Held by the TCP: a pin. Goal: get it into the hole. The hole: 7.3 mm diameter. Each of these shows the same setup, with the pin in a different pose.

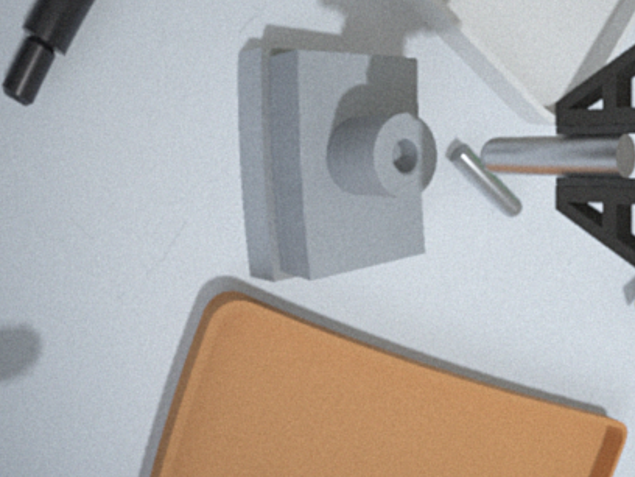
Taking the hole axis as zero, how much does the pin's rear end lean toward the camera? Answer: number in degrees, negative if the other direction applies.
0
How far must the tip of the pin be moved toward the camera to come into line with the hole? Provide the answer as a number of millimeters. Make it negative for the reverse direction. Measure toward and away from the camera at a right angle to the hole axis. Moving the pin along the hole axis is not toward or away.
0
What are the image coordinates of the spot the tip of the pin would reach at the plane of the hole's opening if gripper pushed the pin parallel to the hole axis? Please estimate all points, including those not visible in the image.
(407, 155)

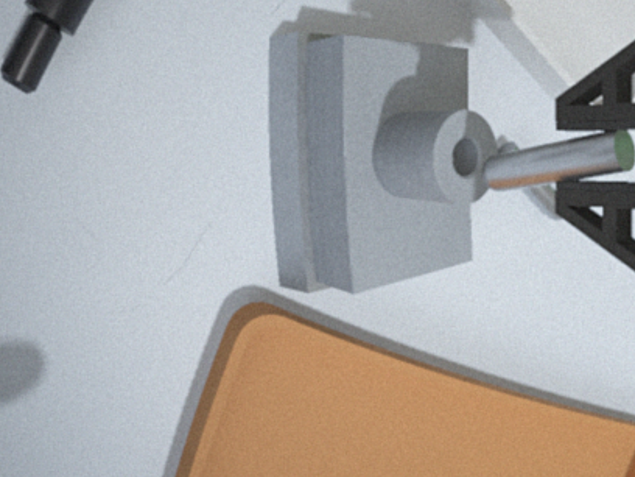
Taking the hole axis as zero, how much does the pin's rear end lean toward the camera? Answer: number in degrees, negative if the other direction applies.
1
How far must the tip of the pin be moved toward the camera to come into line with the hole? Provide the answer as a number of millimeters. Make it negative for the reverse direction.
1
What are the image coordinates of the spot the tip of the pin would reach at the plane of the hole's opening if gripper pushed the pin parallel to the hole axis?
(470, 174)

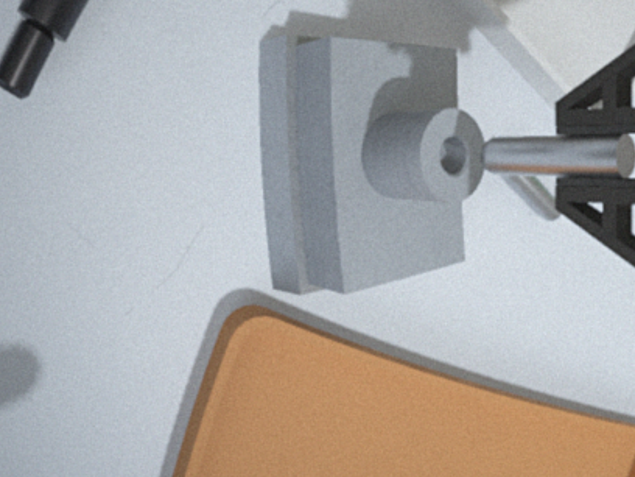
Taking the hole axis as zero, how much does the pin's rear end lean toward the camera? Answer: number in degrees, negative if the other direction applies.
0
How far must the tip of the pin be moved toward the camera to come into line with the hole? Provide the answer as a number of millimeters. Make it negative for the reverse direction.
2
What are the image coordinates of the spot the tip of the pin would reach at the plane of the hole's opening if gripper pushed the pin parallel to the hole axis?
(462, 155)

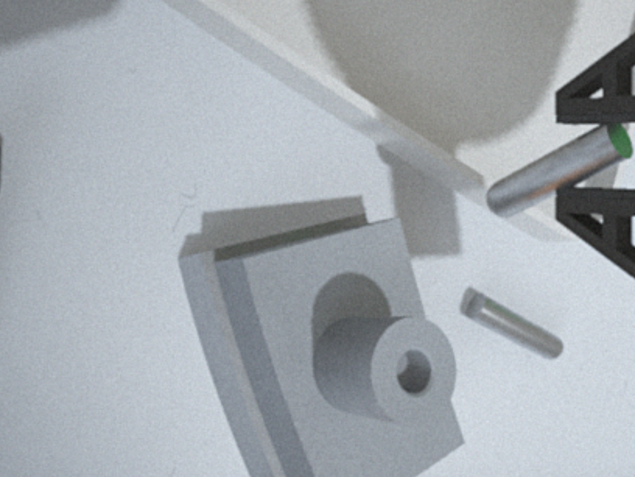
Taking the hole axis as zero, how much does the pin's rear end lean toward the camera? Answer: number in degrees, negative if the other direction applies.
2
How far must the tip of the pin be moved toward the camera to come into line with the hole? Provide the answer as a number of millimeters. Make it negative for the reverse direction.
20
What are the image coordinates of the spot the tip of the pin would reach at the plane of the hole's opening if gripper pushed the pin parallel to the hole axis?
(483, 207)

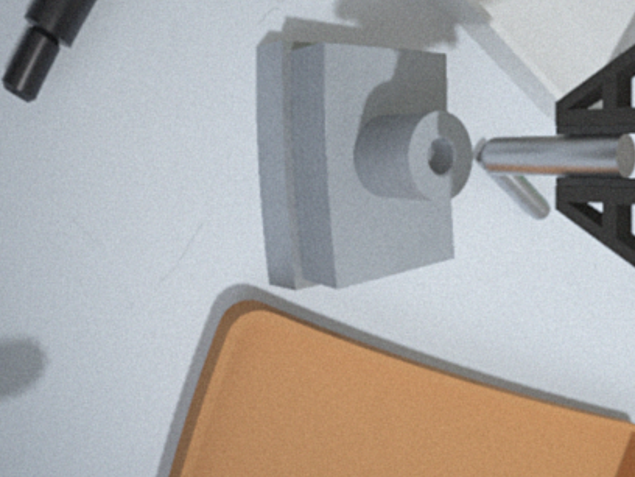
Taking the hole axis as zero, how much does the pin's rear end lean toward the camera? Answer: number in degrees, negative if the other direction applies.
0
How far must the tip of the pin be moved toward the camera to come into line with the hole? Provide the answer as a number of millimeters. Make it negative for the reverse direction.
0
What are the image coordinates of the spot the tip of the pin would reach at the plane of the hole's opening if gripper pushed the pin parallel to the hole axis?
(442, 155)

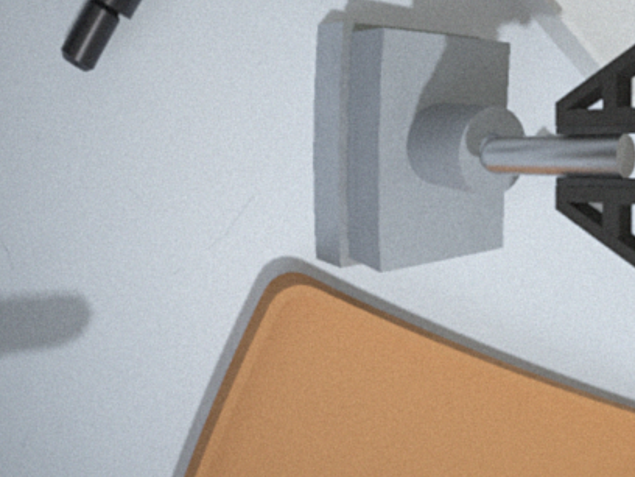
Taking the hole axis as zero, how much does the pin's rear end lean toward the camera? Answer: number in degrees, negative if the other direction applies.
-7
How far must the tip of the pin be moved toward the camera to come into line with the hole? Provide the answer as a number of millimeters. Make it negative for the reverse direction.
-6
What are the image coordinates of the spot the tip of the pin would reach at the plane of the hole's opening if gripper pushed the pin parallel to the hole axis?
(473, 154)

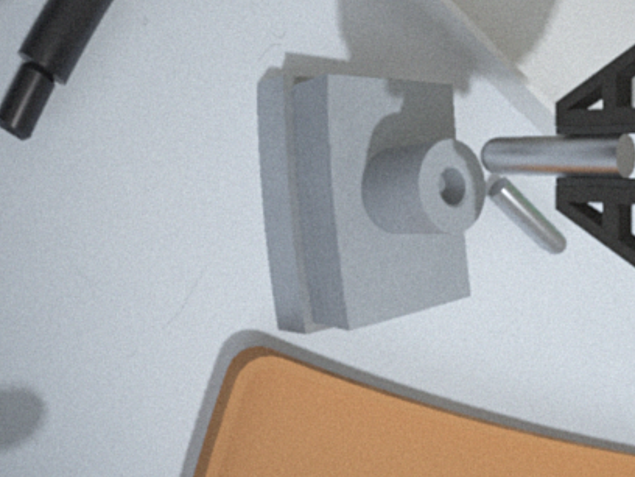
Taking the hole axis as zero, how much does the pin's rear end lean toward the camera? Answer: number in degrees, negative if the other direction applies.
0
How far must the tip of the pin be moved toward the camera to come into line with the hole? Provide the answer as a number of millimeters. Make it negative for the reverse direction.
2
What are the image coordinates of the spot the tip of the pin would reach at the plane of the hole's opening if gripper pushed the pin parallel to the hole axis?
(460, 158)

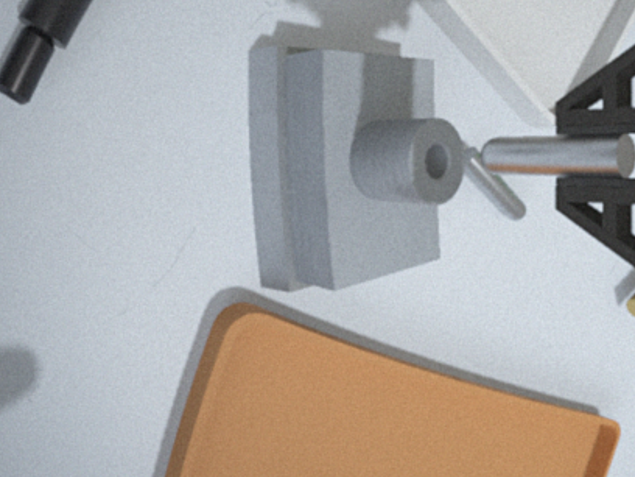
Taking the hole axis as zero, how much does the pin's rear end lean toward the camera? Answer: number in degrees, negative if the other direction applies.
5
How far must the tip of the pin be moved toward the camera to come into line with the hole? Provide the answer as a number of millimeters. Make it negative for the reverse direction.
-4
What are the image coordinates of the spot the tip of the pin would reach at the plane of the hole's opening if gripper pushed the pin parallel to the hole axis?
(425, 155)
